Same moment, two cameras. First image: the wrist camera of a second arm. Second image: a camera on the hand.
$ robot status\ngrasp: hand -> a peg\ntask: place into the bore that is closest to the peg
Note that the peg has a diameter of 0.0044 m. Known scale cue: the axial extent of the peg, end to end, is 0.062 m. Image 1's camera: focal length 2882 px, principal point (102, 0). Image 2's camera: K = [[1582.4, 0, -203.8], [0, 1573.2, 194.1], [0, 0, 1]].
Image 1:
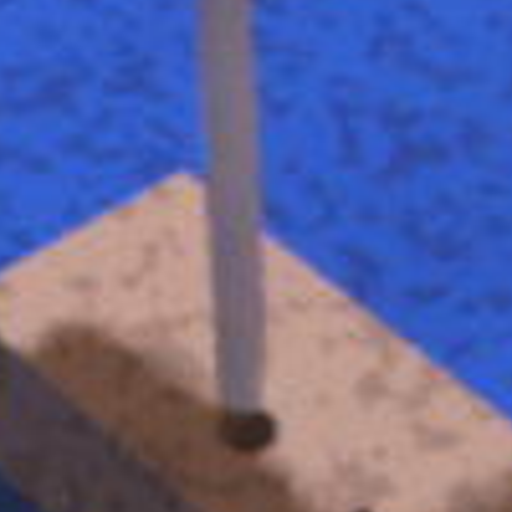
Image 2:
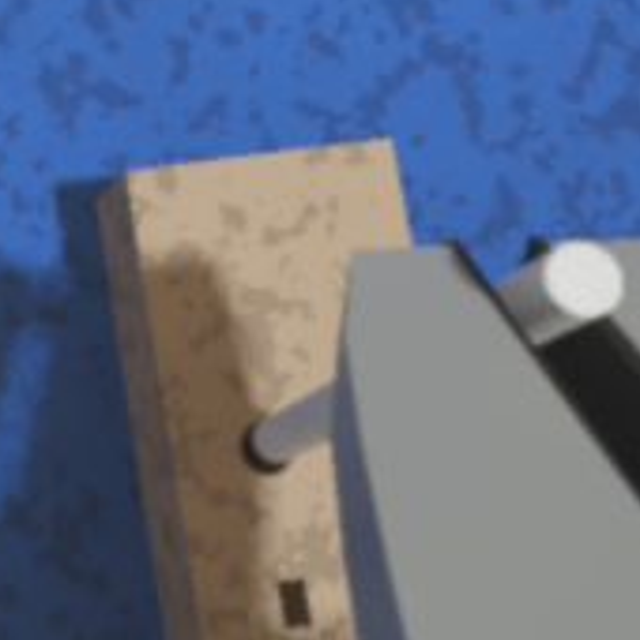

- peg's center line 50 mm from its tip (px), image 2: (497, 324)
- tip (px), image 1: (244, 396)
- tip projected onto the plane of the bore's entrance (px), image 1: (243, 424)
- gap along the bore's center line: 3.3 mm
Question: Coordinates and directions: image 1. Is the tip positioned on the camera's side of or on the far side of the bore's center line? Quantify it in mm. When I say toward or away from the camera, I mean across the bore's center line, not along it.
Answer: far side, 0.6 mm
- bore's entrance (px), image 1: (248, 429)
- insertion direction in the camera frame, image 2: [0.02, 0.17, 0.99]
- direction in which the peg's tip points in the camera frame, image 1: [0.07, 0.86, 0.51]
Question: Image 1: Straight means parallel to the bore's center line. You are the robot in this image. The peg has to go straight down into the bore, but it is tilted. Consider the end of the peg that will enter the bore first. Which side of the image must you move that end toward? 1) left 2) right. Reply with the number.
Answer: 1
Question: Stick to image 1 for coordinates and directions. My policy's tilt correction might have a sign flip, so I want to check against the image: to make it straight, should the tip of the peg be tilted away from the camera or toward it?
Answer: The tip should be tilted away from the camera.
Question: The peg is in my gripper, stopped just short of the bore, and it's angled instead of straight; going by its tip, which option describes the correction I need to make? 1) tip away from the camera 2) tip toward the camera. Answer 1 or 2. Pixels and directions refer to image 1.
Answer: 1
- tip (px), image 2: (276, 439)
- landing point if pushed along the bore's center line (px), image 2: (267, 440)
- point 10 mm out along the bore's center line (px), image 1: (250, 343)
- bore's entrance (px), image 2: (267, 447)
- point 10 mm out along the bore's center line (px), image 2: (297, 446)
